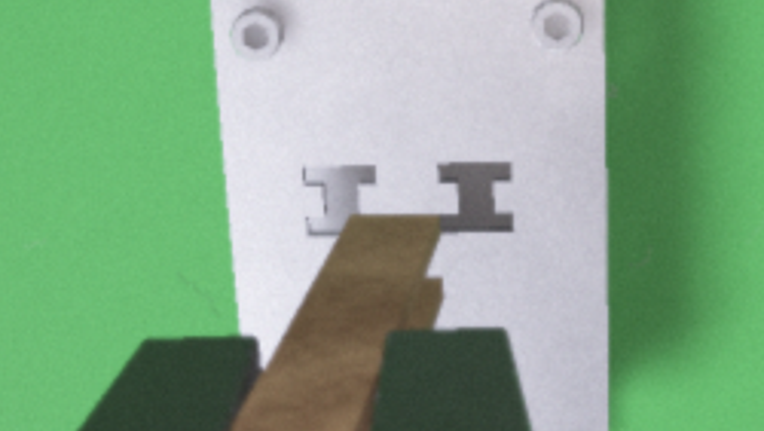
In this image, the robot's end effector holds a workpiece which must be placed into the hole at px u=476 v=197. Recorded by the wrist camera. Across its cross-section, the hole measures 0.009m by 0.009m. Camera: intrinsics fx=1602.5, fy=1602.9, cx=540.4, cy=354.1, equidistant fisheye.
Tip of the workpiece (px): (397, 255)
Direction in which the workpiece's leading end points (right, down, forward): [0.07, -0.39, 0.92]
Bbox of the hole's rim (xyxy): [437, 161, 513, 233]
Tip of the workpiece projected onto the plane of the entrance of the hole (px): (428, 145)
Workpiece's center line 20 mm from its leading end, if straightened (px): (376, 334)
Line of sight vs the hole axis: 18°
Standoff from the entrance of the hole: 0.0397 m
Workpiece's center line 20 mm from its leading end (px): (363, 333)
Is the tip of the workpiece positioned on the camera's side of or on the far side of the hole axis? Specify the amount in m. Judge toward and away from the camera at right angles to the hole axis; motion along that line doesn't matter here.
0.0052 m to the camera's side
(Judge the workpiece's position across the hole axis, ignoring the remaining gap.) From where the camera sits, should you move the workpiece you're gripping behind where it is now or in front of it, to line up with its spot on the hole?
Behind
